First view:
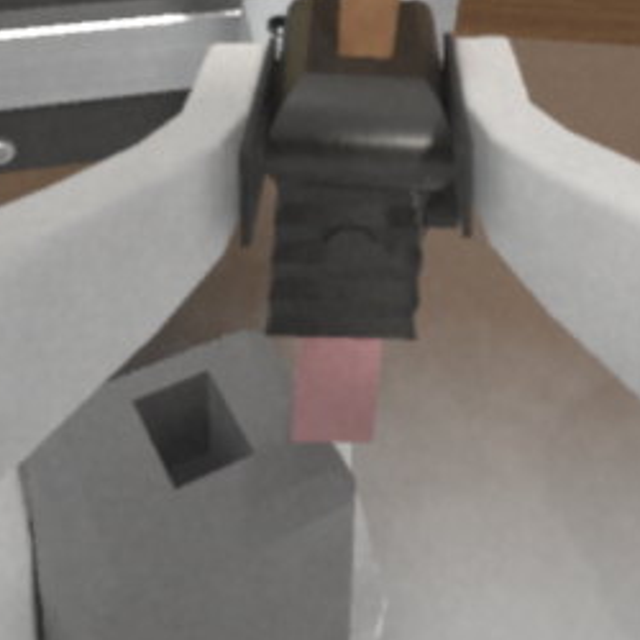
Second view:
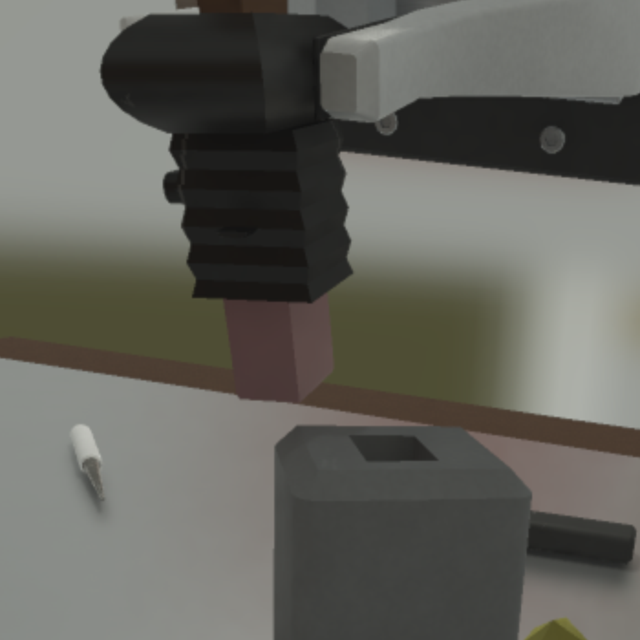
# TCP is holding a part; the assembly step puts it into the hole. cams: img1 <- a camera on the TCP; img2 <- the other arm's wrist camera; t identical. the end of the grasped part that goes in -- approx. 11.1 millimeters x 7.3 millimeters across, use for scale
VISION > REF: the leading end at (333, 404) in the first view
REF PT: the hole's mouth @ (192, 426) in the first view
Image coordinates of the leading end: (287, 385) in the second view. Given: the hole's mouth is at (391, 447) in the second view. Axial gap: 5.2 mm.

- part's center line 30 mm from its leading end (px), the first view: (358, 108)
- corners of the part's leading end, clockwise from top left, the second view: (239, 399), (277, 368), (332, 371), (299, 403)
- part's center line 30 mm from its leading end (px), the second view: (255, 97)
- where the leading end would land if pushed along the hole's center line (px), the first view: (331, 444)

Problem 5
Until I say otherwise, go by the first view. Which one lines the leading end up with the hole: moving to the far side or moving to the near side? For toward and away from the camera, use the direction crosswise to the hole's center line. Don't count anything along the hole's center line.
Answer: far side

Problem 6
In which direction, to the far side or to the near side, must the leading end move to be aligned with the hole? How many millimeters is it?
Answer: far side, 3.4 mm

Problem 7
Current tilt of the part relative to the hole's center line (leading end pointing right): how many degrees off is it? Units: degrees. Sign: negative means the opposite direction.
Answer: -4

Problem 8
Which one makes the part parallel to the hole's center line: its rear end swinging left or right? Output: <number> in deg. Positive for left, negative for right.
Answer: 4
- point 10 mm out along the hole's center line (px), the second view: (396, 357)
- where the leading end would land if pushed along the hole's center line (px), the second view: (287, 429)

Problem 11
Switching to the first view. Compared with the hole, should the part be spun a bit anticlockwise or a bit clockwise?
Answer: anticlockwise

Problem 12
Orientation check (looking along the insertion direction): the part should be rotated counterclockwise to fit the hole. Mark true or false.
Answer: True

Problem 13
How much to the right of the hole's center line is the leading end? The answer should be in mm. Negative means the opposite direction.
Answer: 13.1

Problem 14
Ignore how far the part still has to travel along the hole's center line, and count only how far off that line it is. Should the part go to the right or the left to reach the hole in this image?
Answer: The left
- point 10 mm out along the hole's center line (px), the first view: (189, 348)

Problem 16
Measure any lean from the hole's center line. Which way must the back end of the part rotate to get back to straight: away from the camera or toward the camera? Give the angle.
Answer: Toward the camera, 11°
